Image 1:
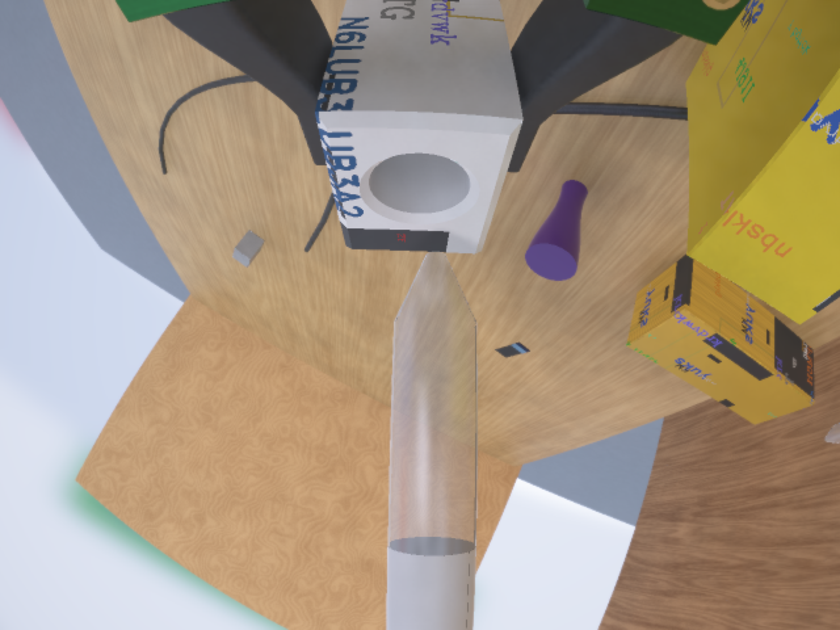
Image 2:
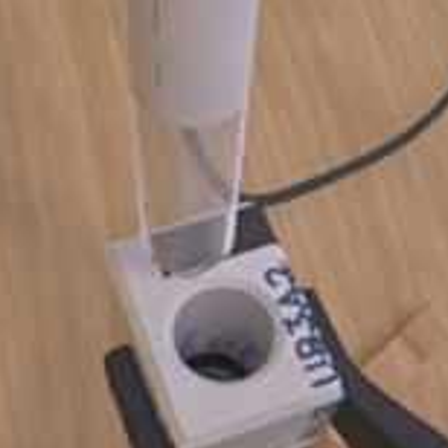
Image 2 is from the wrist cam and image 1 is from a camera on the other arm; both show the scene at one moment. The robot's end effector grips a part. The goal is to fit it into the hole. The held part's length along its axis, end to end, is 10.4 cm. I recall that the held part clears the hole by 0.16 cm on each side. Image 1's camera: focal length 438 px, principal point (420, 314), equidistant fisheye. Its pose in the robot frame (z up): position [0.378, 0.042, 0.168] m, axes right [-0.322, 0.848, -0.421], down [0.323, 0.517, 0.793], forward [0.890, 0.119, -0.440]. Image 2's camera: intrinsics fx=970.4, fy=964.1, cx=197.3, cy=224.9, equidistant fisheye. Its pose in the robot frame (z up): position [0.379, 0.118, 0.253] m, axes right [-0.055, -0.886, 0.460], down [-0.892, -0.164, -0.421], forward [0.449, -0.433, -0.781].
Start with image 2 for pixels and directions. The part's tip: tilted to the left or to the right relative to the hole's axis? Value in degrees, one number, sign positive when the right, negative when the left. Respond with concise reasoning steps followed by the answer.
Tip at (186, 270)
50 mm back along its center line: (189, 87)
If it were straight, that would be at (200, 103)
The difference has a component of 13.5 px to the left
At about 8.16 px/mm, that's 13.5 / 8.16 = 1.7 mm
Its tail end leans asin(1.7 / 50) = 2° that way, so its tip points to the right
=> 2
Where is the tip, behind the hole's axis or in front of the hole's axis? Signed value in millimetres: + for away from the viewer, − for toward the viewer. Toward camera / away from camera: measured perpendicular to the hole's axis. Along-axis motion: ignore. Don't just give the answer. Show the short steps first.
Image 2: tip at (186, 270), hole at (224, 330)
Image 1: tip at (435, 255), hole at (419, 192)
Let g be the gap along the axis, d the offset away from image 2's camera, and s the offset to the right in image 2
s ≈ -7.8 mm
In image 2 it looks 8.7 mm out along the axis: 0.36 g + 0.93 d + 0.06 s = 8.7
In image 1 it looks 11.5 mm out along the axis: 0.8 g + 0.52 d - 0.28 s = 11.5
Solving: g = 7.0 mm, d = 7.1 mm
=> 7.1
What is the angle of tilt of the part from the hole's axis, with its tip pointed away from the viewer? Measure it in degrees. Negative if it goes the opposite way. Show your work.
Tip at (186, 270)
50 mm back along its center line: (189, 87)
If it were straight, that would be at (200, 103)
The difference has a component of 15.0 px away from the viewer
At about 6.66 px/mm, that's 15.0 / 6.66 = 2.3 mm
Its tail end leans asin(2.3 / 50) = 3° that way, so its tip points toward the viewer
=> -3
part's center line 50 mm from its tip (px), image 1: (432, 537)
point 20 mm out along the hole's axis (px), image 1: (415, 298)
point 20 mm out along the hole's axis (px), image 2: (233, 284)
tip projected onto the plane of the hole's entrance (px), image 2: (185, 286)
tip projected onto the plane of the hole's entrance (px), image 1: (436, 223)
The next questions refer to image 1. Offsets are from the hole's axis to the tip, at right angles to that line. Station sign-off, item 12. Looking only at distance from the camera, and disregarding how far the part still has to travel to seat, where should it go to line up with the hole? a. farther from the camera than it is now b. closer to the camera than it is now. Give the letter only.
b
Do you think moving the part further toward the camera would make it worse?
No
